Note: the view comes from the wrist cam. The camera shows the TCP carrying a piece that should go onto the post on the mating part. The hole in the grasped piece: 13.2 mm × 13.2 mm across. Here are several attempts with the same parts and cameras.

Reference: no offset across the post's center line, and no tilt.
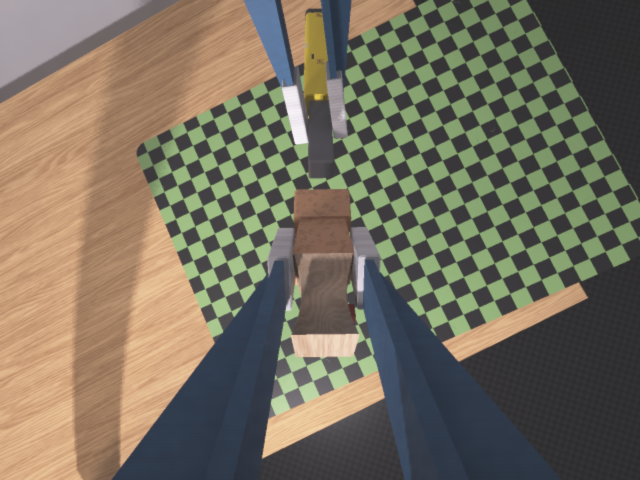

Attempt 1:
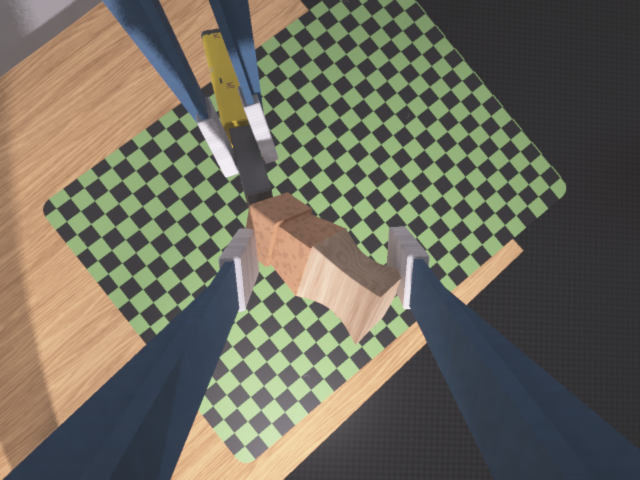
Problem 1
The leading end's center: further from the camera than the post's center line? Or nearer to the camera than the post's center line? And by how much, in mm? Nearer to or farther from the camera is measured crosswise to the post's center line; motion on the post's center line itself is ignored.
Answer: further, 0.2 mm
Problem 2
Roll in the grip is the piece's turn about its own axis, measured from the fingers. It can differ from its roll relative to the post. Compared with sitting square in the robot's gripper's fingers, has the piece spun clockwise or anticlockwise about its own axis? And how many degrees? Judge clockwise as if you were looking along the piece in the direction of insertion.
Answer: clockwise, 23°
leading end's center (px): [265, 219]
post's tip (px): [260, 201]
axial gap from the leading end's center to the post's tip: 11.6 mm

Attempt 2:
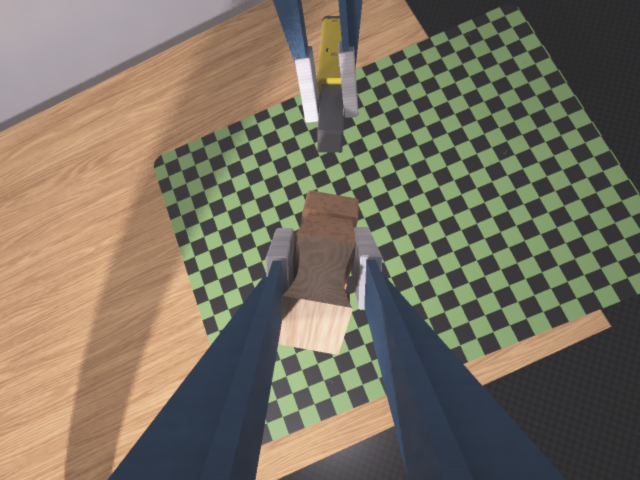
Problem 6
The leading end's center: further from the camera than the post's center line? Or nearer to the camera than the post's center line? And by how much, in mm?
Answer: further, 18.7 mm
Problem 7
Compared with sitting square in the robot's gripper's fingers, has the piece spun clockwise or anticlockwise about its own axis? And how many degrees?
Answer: clockwise, 8°
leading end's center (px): [329, 214]
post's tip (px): [330, 143]
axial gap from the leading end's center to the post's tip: 31.0 mm

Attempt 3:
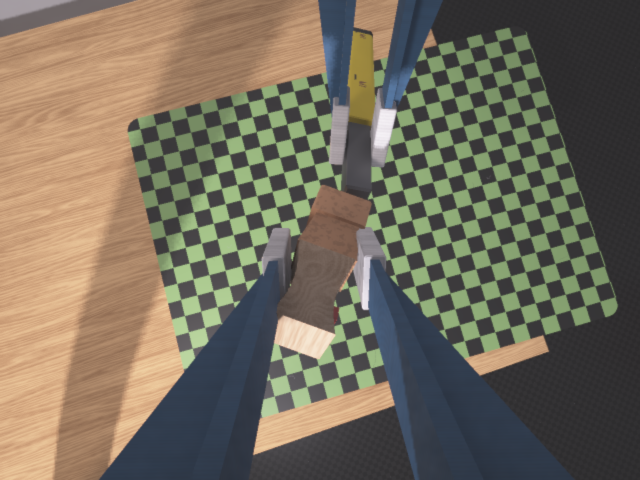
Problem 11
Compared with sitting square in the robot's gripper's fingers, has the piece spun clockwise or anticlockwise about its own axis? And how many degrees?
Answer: clockwise, 12°
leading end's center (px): [340, 210]
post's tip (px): [355, 197]
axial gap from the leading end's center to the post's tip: 8.4 mm
